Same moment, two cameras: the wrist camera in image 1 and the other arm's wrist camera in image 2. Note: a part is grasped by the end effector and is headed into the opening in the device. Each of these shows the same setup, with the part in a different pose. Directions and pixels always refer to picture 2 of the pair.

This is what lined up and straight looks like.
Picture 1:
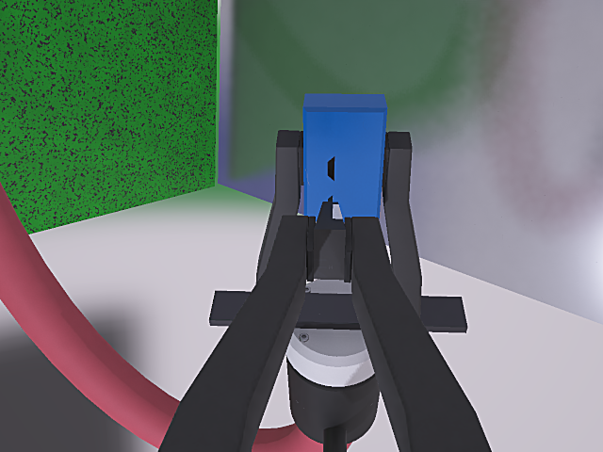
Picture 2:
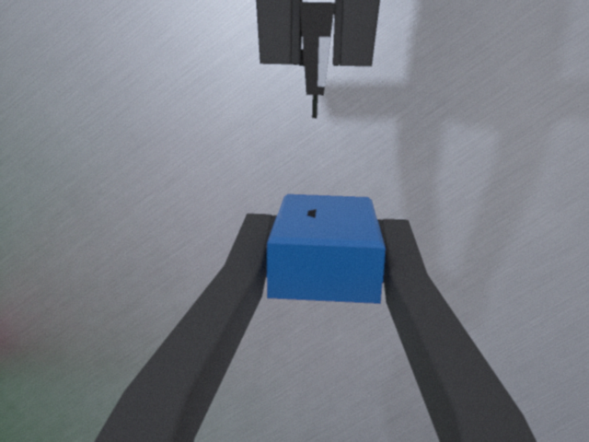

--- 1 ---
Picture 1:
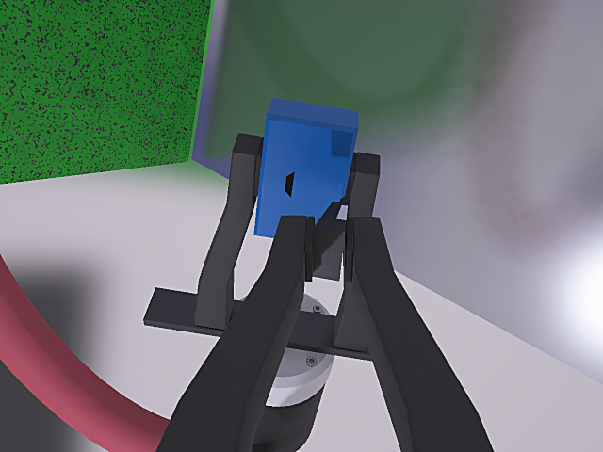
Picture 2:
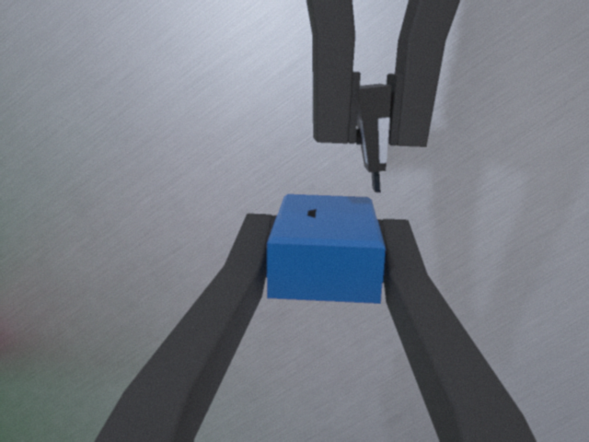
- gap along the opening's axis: 8.1 mm

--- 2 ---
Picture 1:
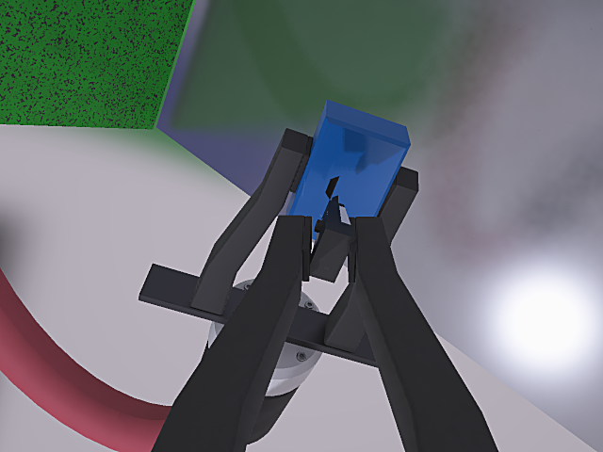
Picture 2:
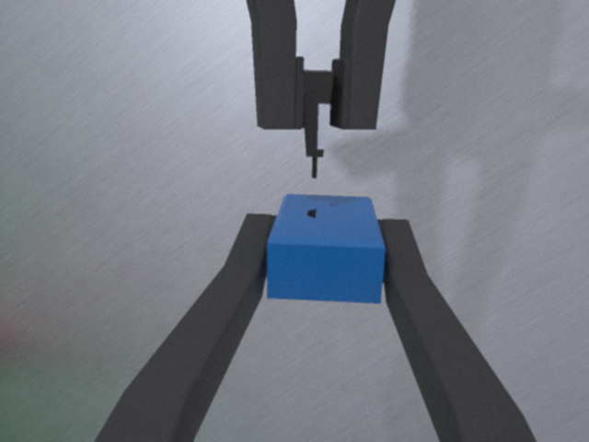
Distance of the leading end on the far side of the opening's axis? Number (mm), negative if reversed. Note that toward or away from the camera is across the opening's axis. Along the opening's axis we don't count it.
0.0
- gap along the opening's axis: 11.7 mm
